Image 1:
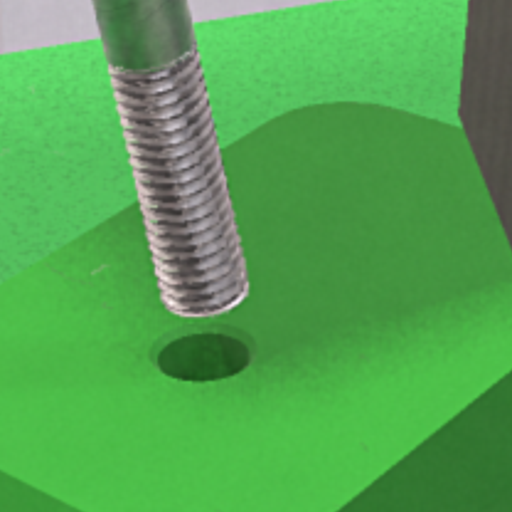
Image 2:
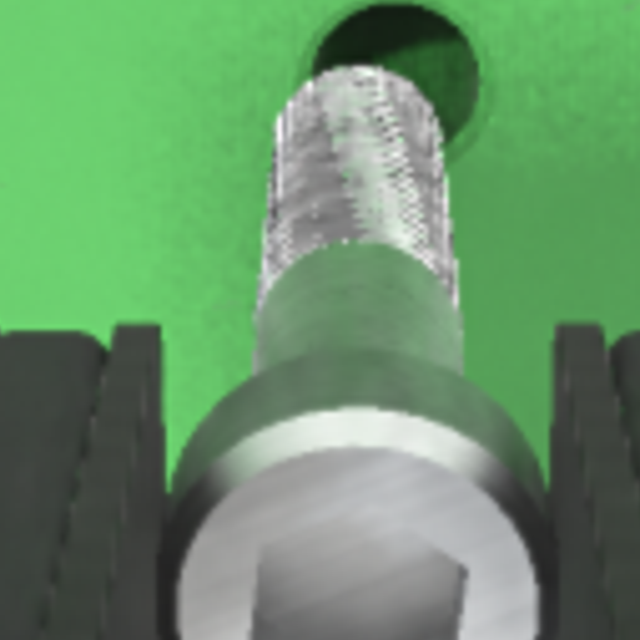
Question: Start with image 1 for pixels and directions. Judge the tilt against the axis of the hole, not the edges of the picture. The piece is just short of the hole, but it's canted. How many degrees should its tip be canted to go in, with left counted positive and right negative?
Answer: +7°

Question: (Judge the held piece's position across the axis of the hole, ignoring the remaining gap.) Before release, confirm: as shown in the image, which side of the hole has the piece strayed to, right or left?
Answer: Right

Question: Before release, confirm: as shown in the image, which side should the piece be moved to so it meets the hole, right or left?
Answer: Left

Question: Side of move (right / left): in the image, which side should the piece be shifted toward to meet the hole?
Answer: Left

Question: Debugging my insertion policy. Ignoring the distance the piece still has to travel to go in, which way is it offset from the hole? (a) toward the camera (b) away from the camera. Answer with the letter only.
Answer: a

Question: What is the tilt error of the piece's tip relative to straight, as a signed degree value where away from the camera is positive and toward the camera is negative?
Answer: +4°
